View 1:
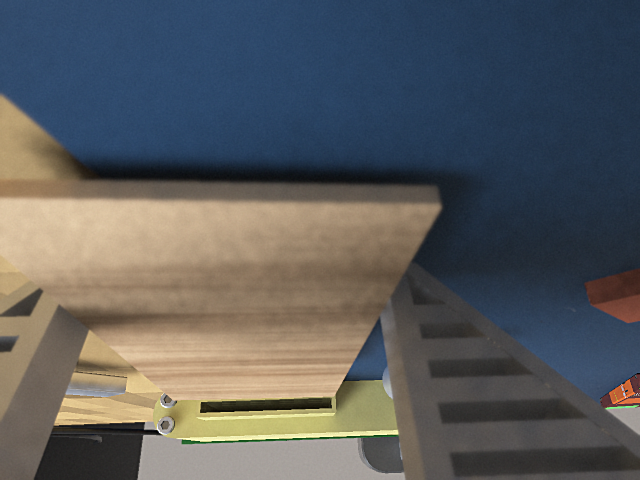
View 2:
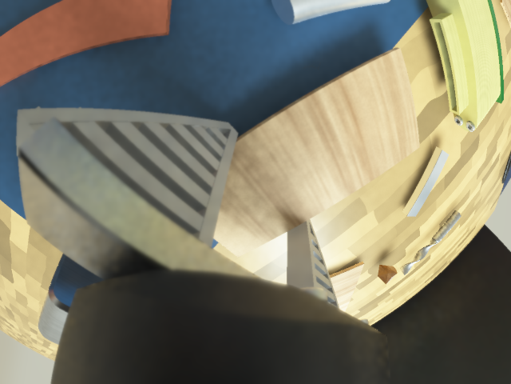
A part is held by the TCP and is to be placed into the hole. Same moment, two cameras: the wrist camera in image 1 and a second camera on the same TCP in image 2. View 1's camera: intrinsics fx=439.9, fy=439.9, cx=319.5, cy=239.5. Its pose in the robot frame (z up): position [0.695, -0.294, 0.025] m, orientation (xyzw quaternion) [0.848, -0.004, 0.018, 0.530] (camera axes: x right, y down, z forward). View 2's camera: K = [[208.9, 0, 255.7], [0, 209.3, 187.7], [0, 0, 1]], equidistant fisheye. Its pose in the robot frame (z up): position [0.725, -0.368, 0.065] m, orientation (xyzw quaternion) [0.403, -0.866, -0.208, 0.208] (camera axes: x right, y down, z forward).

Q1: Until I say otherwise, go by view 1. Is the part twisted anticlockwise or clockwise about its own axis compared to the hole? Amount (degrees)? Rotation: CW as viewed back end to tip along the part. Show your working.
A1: Across its tip, its midline runs from [174, 395] to [333, 392]
Matched to the hole, that would run from [174, 395] to [333, 392]
So it's rolled about 0°
Final answer: 0°

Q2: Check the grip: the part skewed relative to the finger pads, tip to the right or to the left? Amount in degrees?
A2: left, 4°

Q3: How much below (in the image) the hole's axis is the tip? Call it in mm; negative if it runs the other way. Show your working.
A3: Tip at [255, 394], hole at [266, 405]
Gap along the axis ≈ 32.8 mm
Pushed straight in, it lands at [266, 405]
Its miss has a component of 0.5 px toward the bottom of the picture
Scale that way ≈ 3.07 px/mm
Offset = 0.5 / 3.07 = 0.2 mm
Final answer: 0.2

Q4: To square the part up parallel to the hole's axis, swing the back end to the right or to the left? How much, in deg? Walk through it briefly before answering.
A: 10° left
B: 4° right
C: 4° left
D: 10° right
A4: Tip at [255, 394]
50 mm back along its center line: [241, 341]
If it were straight, that would be at [221, 359]
The difference has a component of 18.1 px to the right
At about 5.59 px/mm, that's 18.1 / 5.59 = 3.2 mm
Its back end leans asin(3.2 / 50) = 4° that way, so its tip points to the left
Final answer: C

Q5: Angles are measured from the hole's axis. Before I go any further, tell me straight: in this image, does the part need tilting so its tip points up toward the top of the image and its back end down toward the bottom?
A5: Yes
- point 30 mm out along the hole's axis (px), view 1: [256, 394]
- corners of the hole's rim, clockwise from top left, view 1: [200, 401], [331, 397], [331, 408], [199, 412]
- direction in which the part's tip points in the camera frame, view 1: [-0.08, 0.49, 0.87]
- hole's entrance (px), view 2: [448, 70]
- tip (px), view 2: [412, 101]
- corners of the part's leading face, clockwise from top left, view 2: [395, 47], [400, 47], [420, 147], [416, 144]
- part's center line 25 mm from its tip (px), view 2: [366, 130]
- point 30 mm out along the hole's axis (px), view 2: [415, 98]
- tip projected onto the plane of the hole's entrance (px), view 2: [449, 69]
